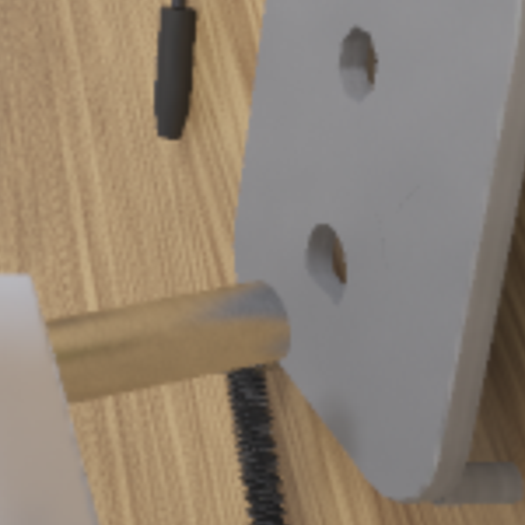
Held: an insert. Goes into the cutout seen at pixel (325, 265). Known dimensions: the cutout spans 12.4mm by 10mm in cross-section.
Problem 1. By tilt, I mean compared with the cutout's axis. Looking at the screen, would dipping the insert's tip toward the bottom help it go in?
Yes
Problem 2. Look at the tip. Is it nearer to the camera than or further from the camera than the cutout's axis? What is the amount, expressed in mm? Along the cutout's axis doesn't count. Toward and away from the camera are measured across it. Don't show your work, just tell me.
10.5 mm nearer
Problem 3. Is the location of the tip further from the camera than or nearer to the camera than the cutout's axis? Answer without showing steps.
Nearer
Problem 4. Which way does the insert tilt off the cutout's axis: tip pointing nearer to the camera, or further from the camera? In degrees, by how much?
7.8 degrees further
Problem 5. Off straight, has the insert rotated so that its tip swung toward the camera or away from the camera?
Away from the camera
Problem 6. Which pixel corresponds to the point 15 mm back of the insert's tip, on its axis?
[168, 340]
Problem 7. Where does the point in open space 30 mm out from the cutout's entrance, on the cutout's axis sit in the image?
[129, 265]
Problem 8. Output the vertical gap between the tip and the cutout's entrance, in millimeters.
14.4
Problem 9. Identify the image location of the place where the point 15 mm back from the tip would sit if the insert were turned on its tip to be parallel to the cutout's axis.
[160, 321]
